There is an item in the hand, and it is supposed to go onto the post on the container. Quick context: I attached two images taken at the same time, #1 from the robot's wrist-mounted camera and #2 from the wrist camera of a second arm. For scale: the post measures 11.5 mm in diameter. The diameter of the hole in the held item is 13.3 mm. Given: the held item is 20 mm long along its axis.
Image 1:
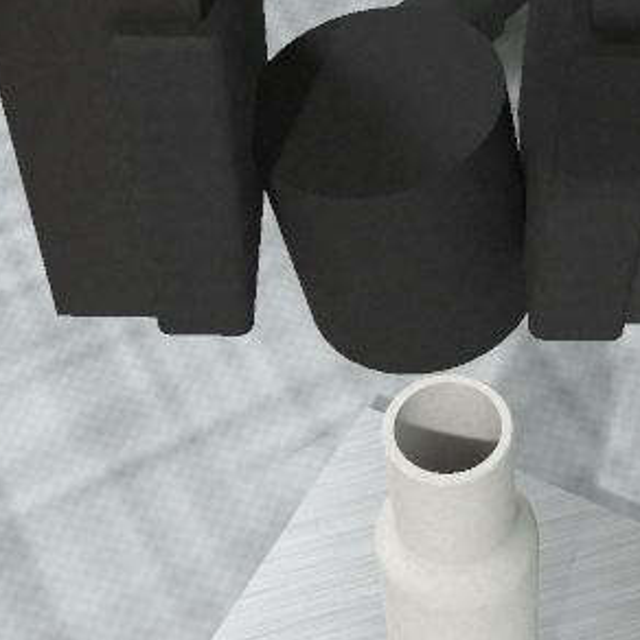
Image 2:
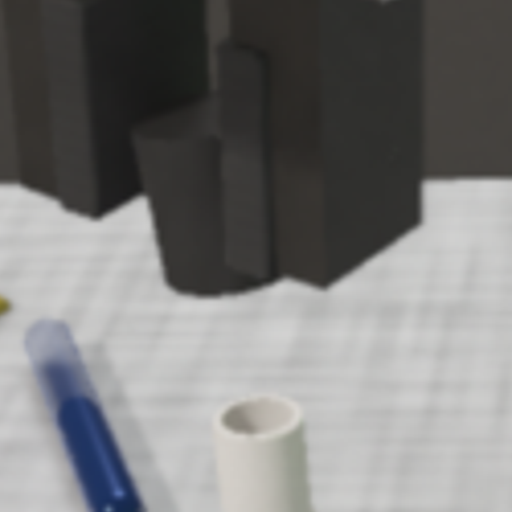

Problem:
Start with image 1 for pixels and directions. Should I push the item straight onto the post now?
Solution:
No. Swing the item's top 7° right, pivoting on its leading end. Shift the item 0.9 mm right. Then push it straight on.
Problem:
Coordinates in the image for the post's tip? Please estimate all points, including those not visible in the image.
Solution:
[447, 427]
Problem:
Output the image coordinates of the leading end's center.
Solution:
[424, 280]
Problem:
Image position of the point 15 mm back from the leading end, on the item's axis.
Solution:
[387, 149]
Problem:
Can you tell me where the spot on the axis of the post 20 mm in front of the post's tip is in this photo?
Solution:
[436, 286]
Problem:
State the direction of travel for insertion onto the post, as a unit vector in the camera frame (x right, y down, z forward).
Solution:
[0.05, 0.62, 0.78]
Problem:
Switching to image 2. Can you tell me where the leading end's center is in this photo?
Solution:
[237, 269]
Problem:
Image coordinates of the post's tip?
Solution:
[257, 416]
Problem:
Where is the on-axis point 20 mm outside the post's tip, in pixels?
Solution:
[241, 274]
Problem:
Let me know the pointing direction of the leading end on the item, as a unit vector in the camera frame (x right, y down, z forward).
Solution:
[0.14, 0.91, 0.39]
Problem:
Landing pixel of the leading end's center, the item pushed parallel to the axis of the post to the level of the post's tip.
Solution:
[253, 413]
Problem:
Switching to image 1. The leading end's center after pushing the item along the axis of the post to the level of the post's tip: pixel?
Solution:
[436, 424]
